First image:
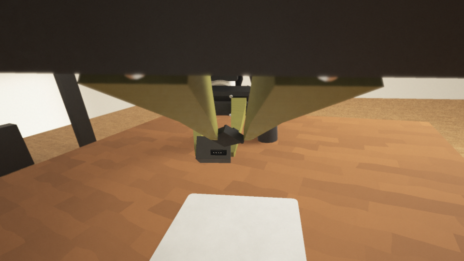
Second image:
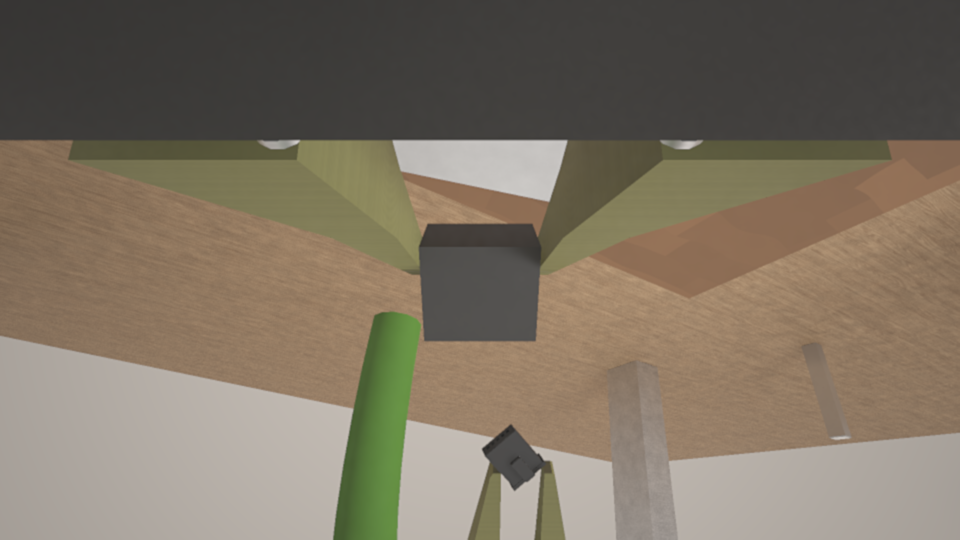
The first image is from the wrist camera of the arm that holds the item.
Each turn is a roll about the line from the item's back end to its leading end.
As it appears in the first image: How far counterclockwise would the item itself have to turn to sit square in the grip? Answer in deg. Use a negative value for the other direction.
20
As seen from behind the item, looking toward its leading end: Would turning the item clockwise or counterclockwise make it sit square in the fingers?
counterclockwise
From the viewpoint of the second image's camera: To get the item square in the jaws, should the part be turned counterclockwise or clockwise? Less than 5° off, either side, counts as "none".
clockwise
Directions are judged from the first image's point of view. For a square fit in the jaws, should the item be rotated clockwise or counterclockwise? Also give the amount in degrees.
20° counterclockwise
